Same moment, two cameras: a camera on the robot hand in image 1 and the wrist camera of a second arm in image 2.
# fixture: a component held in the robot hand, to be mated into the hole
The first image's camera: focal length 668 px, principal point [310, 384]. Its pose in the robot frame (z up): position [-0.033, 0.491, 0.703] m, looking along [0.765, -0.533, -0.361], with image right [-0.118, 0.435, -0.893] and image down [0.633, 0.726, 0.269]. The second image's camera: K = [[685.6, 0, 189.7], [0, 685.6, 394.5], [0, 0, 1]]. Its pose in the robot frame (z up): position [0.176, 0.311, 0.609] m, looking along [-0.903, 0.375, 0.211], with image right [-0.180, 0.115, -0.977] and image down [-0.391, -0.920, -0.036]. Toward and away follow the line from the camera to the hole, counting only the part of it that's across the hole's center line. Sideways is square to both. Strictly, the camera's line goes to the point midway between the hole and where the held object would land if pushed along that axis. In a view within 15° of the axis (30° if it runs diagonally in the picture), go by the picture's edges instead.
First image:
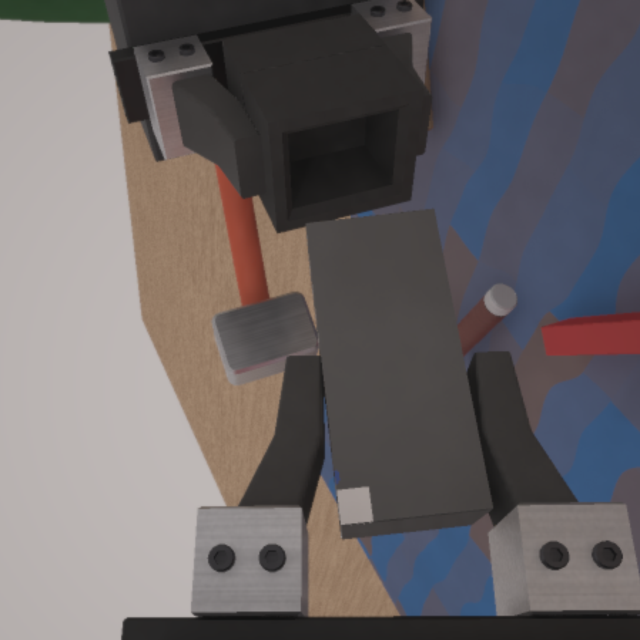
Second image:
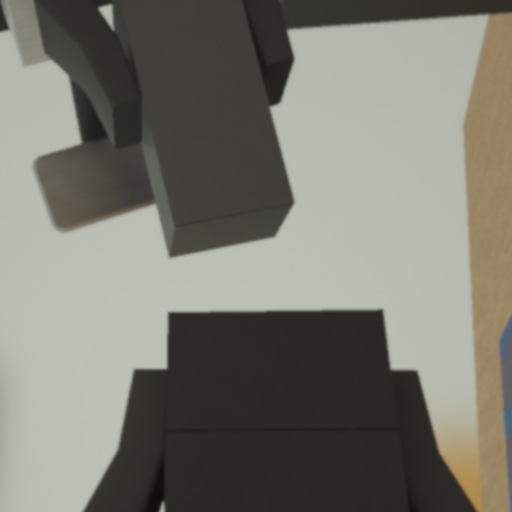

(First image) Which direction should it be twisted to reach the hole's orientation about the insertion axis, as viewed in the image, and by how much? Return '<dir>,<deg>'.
clockwise,5.0
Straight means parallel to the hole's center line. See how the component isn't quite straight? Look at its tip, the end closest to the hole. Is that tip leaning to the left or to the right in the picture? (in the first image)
Right
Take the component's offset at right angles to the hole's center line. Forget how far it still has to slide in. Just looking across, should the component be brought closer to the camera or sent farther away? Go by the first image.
farther away
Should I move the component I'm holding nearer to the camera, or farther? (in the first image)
I should move it farther.
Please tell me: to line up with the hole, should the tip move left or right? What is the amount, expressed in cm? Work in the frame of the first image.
Right, 0.49 cm
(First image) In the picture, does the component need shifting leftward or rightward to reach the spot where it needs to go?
It needs shifting rightward.
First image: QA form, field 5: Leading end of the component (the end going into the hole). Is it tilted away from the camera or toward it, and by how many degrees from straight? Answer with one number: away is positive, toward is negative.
-9.6°
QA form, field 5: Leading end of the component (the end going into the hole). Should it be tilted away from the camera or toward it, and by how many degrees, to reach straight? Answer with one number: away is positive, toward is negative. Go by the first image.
9.6°
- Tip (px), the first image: [367, 241]
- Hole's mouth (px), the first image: [346, 165]
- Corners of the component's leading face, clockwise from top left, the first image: [305, 222], [434, 207], [423, 258], [309, 271]
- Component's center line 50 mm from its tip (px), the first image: [403, 474]
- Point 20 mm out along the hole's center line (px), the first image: [378, 215]
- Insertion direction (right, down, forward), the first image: [-0.33, -0.75, 0.57]
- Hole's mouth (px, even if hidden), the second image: [268, 351]
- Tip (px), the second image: [228, 232]
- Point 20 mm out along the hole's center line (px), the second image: [264, 264]
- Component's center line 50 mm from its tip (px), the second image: [176, 23]
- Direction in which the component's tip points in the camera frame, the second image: [0.23, 0.97, -0.11]
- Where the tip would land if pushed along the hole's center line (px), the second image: [231, 358]
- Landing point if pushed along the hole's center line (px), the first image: [319, 160]
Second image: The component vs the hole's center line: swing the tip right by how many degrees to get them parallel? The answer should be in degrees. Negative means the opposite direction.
-11.8
